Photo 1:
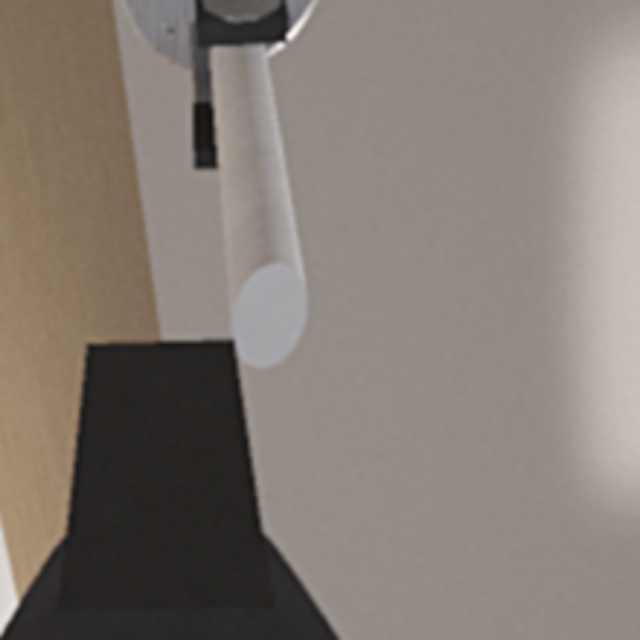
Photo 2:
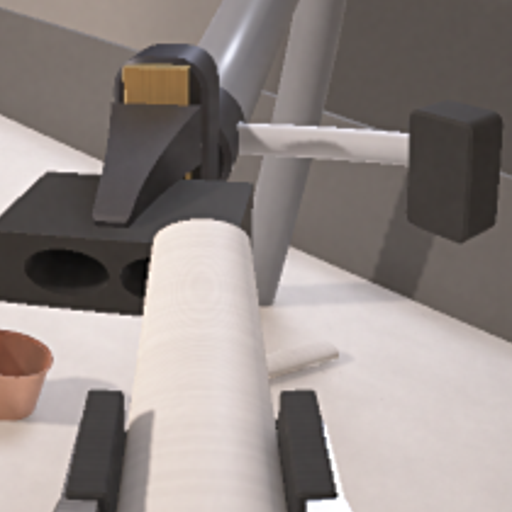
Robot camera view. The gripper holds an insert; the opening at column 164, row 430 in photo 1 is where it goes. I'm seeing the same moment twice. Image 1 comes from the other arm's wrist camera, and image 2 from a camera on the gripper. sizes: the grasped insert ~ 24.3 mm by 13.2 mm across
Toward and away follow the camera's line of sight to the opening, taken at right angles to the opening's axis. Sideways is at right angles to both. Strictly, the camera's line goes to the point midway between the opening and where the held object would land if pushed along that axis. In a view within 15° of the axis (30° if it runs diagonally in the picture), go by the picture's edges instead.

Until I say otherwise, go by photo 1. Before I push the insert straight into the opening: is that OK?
Not yet. Swing the insert's rear end 2.1° to the left and 9.4° further from the camera, pivoting on its tip. Shift the insert 21 mm to the left and 10 mm further from the camera. Then slide it straight in.
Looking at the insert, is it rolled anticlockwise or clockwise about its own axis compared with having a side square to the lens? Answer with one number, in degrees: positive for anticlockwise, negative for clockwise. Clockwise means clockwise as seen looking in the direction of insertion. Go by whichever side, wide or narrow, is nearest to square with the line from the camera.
11.3
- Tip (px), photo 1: (268, 319)
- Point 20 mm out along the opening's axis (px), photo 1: (162, 365)
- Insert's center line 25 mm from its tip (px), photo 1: (258, 235)
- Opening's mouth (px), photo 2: (164, 281)
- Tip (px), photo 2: (201, 243)
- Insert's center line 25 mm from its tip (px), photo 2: (201, 288)
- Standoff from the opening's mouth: 15 mm
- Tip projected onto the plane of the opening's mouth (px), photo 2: (210, 221)
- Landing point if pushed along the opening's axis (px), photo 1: (279, 367)
